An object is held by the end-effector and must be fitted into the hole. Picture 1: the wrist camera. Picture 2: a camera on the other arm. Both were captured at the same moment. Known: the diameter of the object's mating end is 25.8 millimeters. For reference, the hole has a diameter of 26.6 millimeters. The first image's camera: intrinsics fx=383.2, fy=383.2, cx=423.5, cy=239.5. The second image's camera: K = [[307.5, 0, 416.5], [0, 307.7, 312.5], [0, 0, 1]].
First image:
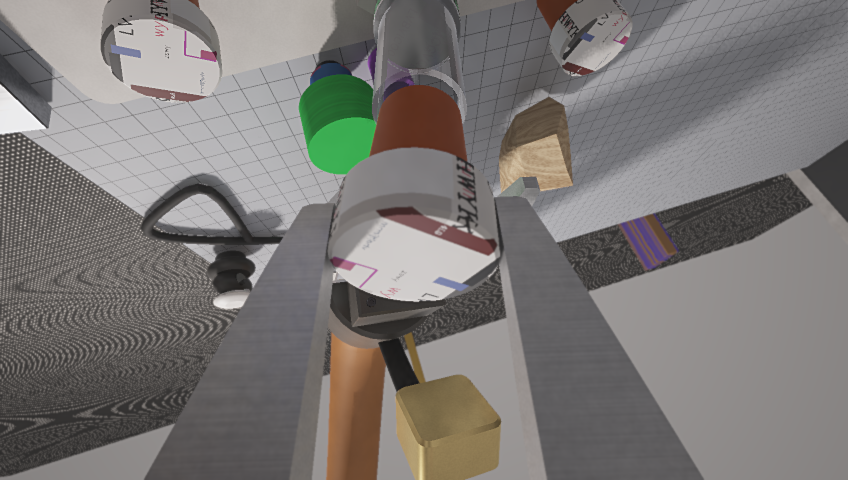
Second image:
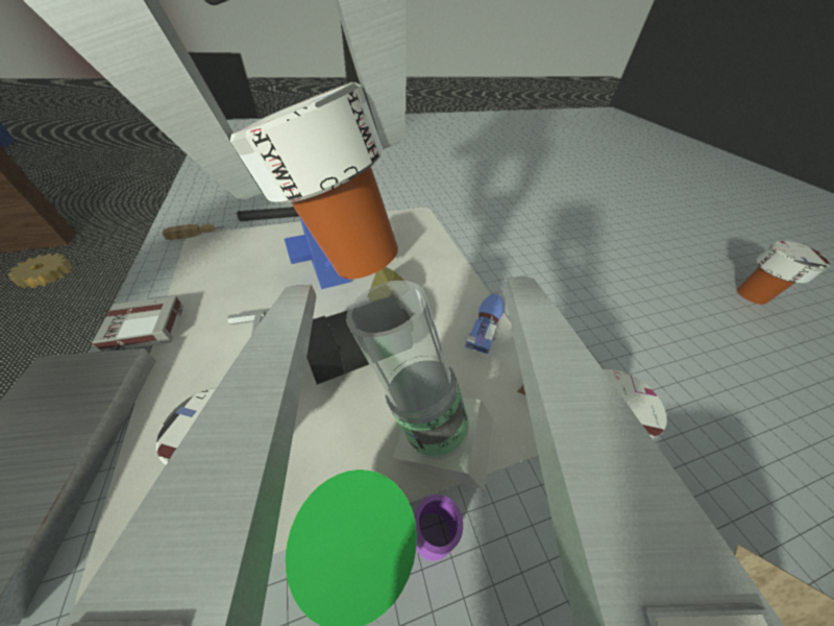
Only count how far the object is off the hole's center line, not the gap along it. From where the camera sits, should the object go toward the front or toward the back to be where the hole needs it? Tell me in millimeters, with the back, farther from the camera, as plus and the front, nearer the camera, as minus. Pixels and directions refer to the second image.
-9 mm
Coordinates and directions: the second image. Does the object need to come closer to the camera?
Yes.
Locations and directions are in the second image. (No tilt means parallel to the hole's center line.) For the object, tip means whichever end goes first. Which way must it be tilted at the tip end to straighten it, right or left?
left
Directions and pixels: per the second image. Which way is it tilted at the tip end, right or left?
right
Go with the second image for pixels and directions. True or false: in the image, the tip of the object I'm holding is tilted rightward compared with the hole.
True
